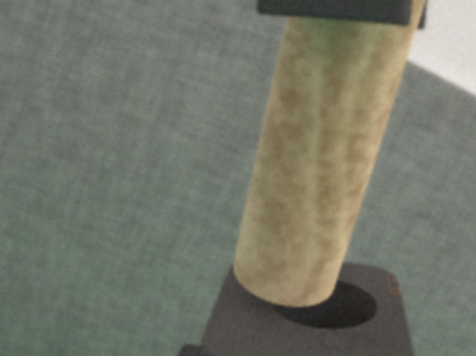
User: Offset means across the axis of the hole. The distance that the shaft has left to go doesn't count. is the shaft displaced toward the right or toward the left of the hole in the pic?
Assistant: toward the left

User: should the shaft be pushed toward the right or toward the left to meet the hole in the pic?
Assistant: toward the right

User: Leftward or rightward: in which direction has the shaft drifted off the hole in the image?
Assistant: Leftward

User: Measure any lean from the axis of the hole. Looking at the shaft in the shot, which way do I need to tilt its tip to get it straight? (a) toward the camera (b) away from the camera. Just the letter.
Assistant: a

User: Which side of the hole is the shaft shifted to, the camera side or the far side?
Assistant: The far side, 1.3 mm.

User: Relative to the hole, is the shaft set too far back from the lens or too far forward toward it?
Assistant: Too far back from the lens, 1.3 mm.

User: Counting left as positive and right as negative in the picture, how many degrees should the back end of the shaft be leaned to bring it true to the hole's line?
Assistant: 10°

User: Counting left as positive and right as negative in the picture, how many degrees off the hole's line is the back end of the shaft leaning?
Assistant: -10°
